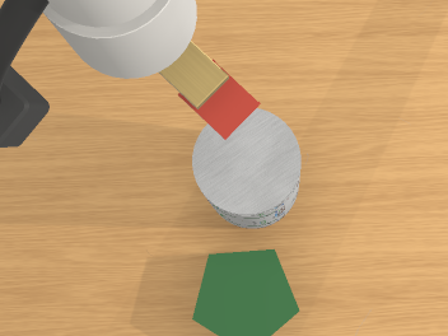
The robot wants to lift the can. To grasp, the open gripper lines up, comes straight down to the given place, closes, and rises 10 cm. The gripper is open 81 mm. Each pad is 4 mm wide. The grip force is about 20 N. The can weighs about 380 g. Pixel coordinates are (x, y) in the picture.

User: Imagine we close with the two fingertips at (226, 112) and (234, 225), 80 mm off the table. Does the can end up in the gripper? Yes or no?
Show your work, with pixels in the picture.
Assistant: Way in: clear.
The fingers overlap it by 30 mm from their tips.
Width at the pads: 70 mm
Once gripped, the pads press on it about 15° from head-on.
Weight: about 380 g
Center of mass: (249, 172), 13 mm horizontally from the middle of where it's gripped
The pads can hold that.
Answer: Yes
